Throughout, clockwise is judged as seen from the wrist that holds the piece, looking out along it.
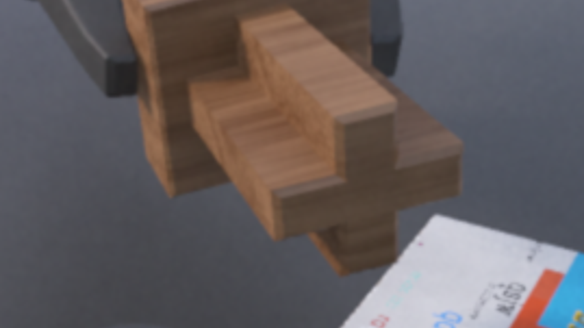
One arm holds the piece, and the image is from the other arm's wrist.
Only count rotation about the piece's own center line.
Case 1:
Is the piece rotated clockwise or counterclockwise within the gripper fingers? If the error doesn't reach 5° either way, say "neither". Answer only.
Clockwise

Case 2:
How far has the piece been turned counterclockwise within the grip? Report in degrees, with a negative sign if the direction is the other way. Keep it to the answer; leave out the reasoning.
-8

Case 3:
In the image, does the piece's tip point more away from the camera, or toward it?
Toward
